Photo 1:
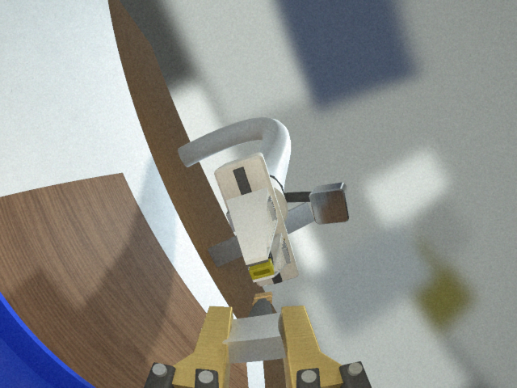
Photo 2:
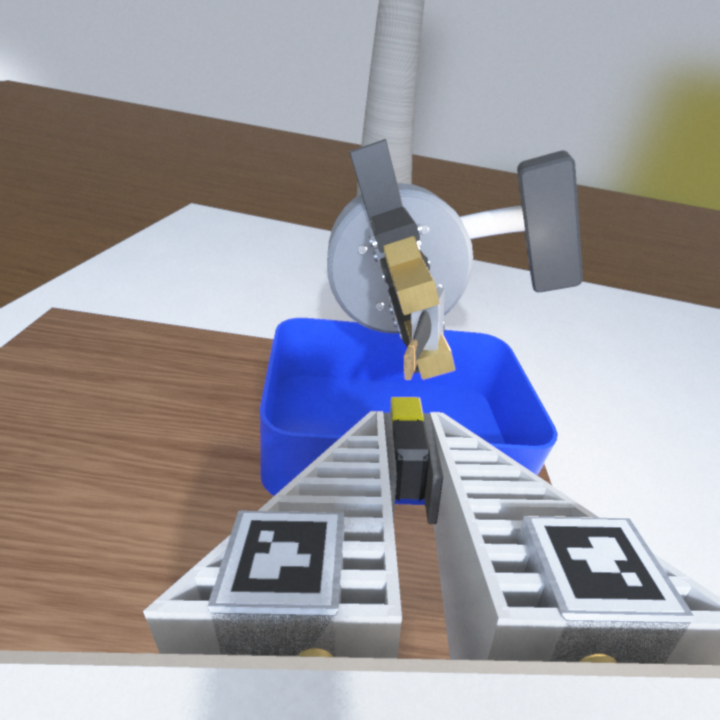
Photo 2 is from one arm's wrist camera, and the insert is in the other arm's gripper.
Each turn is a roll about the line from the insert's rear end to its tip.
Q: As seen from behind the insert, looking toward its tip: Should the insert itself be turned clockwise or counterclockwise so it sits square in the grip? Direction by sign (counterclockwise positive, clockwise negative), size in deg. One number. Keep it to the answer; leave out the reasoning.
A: -13
